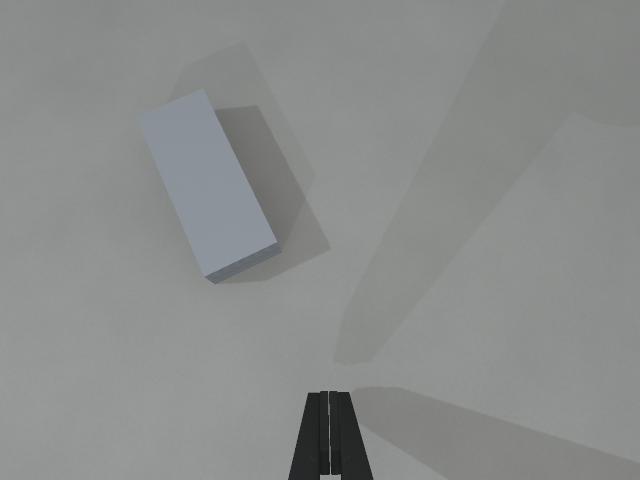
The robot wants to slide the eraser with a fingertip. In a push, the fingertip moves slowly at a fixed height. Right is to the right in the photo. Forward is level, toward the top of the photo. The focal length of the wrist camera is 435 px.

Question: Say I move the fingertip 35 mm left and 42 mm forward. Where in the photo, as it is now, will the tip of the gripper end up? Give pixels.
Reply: (209, 249)

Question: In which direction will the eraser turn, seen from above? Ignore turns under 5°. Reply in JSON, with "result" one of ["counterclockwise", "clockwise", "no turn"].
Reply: {"result": "clockwise"}

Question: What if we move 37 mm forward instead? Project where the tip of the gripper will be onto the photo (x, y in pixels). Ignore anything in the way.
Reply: (328, 264)

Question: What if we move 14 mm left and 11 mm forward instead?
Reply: (276, 357)

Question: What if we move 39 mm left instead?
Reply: (184, 401)

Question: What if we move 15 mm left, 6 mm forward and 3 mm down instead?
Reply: (274, 379)
